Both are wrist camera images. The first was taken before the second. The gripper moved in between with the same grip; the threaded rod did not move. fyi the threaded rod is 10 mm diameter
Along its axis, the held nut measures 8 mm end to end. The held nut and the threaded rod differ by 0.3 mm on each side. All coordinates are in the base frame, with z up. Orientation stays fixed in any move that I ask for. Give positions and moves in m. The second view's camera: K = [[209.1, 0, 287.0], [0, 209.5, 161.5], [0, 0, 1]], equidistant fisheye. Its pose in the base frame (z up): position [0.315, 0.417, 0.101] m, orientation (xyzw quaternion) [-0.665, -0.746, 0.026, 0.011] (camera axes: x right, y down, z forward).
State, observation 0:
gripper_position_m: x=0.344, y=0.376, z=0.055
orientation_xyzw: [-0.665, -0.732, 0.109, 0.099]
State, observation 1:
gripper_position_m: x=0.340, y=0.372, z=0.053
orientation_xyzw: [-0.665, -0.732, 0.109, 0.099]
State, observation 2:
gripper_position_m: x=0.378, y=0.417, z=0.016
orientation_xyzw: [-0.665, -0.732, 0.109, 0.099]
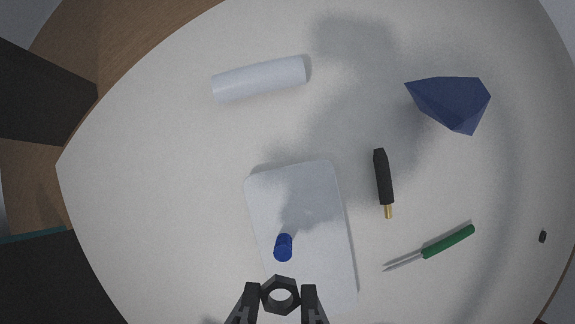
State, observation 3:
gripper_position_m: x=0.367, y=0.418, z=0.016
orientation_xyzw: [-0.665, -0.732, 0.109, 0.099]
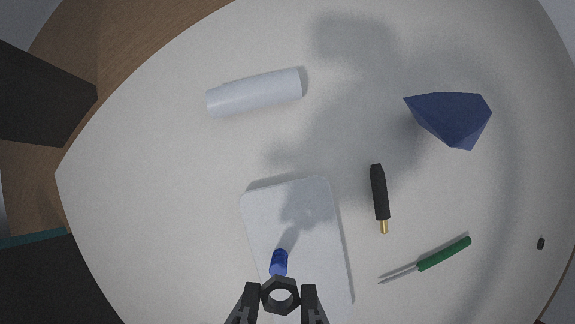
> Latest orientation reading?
[-0.665, -0.732, 0.109, 0.099]
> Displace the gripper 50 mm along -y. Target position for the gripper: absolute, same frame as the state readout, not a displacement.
x=0.367, y=0.368, z=0.016
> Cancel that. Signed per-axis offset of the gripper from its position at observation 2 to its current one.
x=-0.011, y=0.001, z=0.000
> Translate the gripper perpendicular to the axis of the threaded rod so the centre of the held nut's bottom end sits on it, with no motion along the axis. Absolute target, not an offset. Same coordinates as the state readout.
x=0.365, y=0.416, z=0.016
